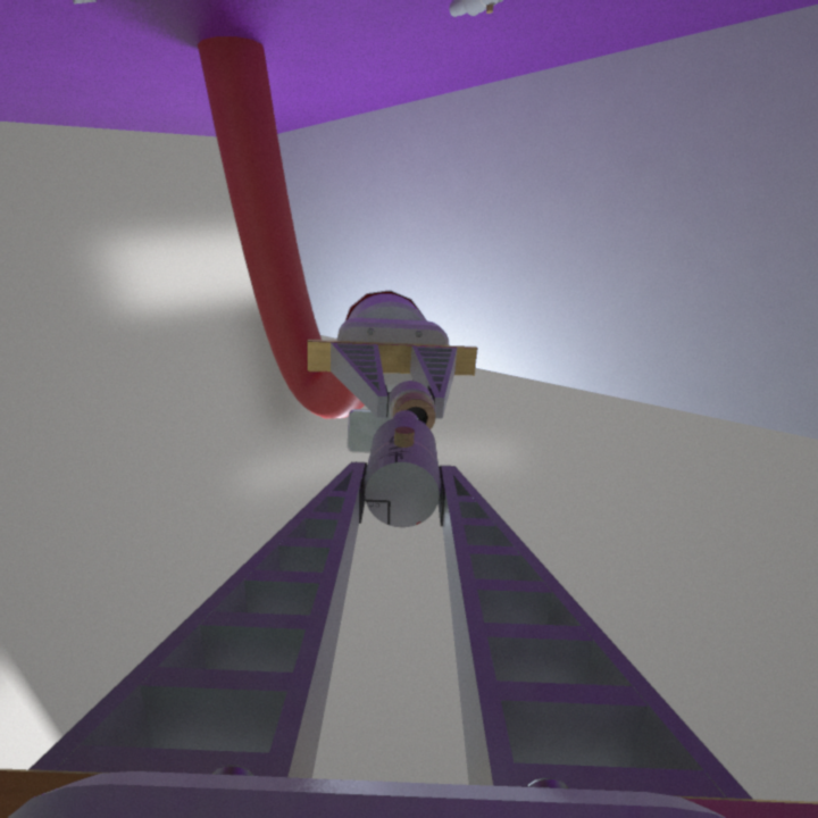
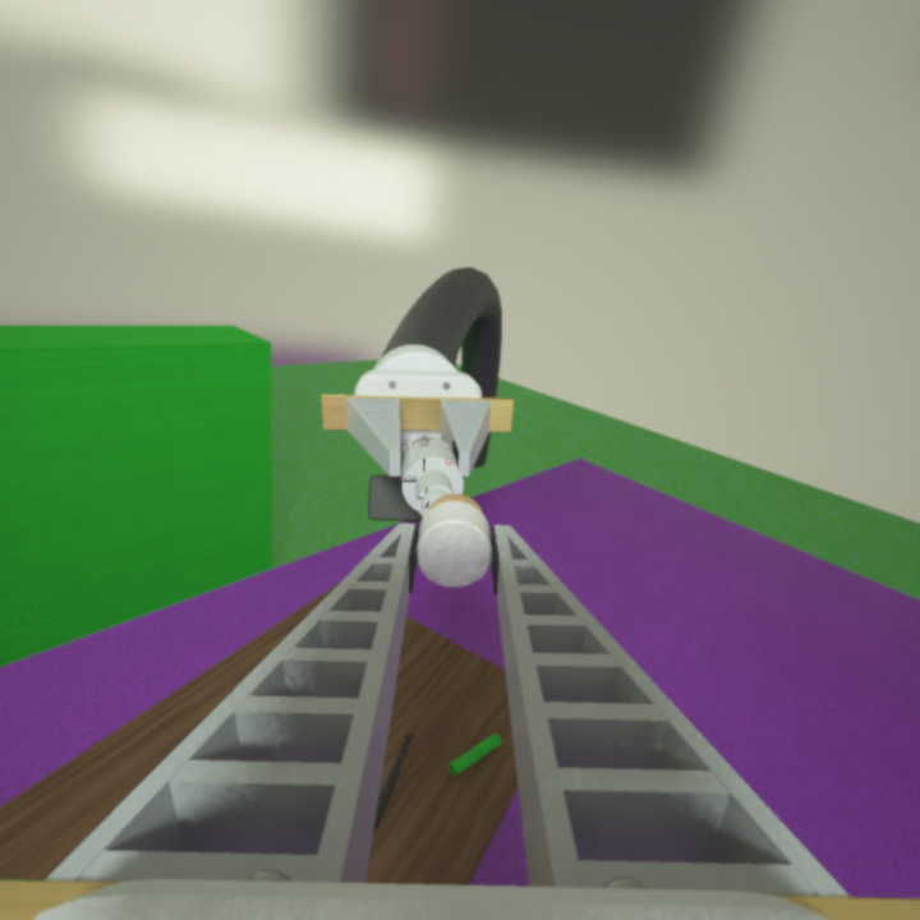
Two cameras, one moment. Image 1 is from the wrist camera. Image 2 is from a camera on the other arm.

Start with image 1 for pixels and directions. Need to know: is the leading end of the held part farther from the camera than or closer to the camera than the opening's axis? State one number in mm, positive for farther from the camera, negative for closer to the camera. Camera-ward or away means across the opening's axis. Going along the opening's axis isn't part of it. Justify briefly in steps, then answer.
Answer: Tip at (404, 422), opening at (415, 418)
Gap along the axis ≈ 8.7 mm
Pushed straight in, it lands at (402, 415)
Its miss has a component of 6.8 px closer to the camera
Scale that way ≈ 2.01 px/mm
Offset = 6.8 / 2.01 = 3.4 mm
Answer: -3.4
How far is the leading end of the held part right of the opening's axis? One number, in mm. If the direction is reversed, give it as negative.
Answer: -5.0
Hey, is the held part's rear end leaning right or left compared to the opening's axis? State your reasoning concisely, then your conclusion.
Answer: Tip at (404, 422)
50 mm back along its center line: (402, 476)
If it were straight, that would be at (420, 479)
The difference has a component of 16.4 px left
At about 2.99 px/mm, that's 16.4 / 2.99 = 5.5 mm
Its rear end leans asin(5.5 / 50) = 6° that way, so its tip points right
Answer: Left
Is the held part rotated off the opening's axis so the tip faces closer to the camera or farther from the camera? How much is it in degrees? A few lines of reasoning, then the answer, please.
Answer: Tip at (404, 422)
50 mm back along its center line: (402, 476)
If it were straight, that would be at (420, 479)
The difference has a component of 7.5 px closer to the camera
At about 2.61 px/mm, that's 7.5 / 2.61 = 2.9 mm
Its rear end leans asin(2.9 / 50) = 3° that way, so its tip points farther from the camera
Answer: Farther, 3°
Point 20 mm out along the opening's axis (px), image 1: (421, 436)
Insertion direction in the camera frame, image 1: [-0.11, -0.36, 0.93]
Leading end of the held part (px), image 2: (438, 512)
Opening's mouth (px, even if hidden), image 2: (454, 519)
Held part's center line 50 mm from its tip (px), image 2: (429, 467)
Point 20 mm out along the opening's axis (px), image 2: (455, 496)
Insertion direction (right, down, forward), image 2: [-0.01, 0.33, -0.94]
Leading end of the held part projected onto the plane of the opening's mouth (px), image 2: (437, 523)
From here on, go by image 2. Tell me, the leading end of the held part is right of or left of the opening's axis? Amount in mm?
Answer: Left, 5.8 mm
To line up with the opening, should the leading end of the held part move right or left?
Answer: Right
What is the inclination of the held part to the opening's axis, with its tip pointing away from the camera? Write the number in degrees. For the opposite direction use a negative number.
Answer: -1
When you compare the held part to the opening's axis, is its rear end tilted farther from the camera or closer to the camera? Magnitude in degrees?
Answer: Farther, 1°
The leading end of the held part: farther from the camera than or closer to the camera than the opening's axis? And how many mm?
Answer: Farther, 1.7 mm
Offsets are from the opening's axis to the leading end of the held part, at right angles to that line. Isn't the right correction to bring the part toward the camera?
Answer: Yes
